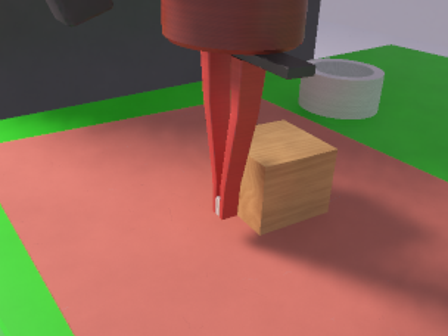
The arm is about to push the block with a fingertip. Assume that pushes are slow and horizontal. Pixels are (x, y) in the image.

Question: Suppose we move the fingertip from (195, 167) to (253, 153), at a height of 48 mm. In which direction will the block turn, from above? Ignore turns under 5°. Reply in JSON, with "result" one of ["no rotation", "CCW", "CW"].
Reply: {"result": "no rotation"}
